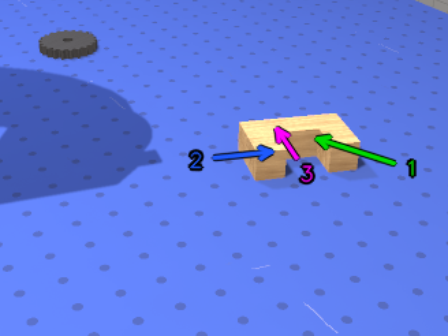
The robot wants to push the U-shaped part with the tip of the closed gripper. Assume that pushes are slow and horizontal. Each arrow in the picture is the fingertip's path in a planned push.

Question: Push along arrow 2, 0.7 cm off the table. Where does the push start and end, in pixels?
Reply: From (214, 157) to (271, 151)

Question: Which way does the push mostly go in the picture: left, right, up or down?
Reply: right

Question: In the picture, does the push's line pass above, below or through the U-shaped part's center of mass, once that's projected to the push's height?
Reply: Through it

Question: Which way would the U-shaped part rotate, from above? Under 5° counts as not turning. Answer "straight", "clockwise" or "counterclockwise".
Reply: straight
